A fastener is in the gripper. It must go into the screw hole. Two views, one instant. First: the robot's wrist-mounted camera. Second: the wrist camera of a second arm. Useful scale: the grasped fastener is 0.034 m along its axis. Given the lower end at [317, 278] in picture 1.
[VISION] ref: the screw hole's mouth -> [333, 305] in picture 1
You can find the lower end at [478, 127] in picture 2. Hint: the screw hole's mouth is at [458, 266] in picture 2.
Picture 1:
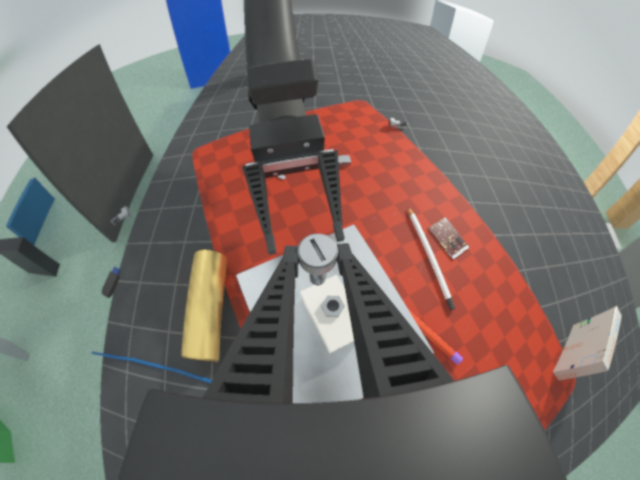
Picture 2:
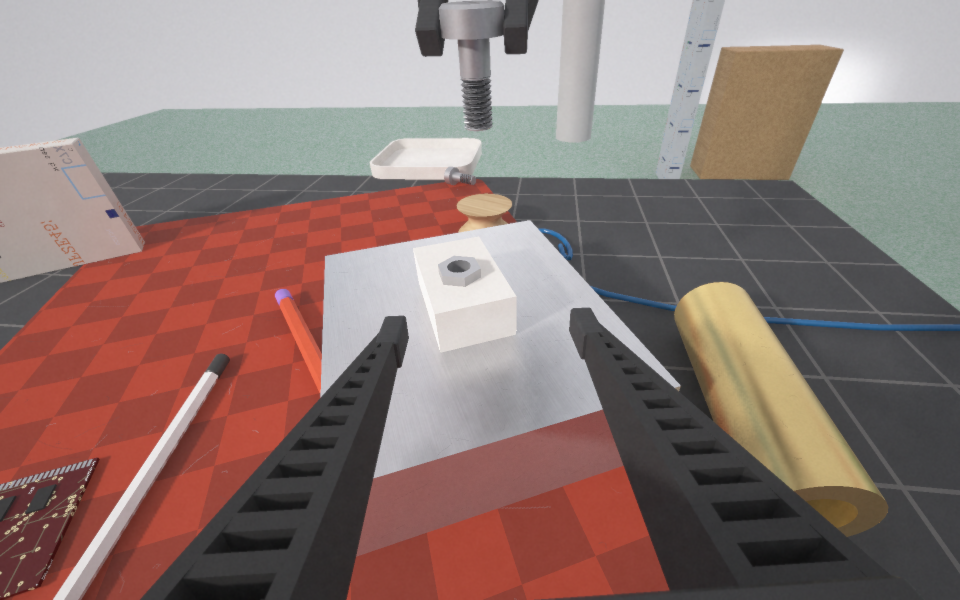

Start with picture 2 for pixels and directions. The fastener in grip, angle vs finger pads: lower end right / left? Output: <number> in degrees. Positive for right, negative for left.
0
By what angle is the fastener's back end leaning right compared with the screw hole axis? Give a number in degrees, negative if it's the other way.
0
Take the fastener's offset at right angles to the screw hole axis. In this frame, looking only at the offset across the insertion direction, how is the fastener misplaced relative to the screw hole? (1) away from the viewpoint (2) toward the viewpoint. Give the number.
2
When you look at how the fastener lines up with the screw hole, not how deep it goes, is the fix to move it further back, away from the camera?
Yes
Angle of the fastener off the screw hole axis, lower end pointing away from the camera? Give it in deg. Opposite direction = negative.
+2
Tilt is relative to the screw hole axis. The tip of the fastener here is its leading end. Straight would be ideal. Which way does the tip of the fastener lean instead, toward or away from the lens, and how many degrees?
Away from the lens, 2°
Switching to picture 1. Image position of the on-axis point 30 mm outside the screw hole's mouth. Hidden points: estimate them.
[335, 294]
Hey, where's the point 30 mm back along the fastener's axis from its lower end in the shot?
[317, 253]
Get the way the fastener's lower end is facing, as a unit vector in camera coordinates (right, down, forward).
[-0.01, 0.53, 0.85]
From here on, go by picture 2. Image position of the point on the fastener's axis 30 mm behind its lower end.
[472, 19]
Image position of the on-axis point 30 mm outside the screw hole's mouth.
[452, 200]
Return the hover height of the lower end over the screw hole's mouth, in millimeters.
57 mm
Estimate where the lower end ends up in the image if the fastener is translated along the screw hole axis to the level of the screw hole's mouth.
[485, 269]
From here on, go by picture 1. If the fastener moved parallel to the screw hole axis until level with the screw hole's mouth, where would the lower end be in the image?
[317, 303]
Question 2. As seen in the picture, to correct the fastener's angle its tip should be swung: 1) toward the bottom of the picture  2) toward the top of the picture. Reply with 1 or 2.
2
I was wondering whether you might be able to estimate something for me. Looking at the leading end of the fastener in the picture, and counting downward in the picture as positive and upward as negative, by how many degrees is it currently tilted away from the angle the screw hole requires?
+2°
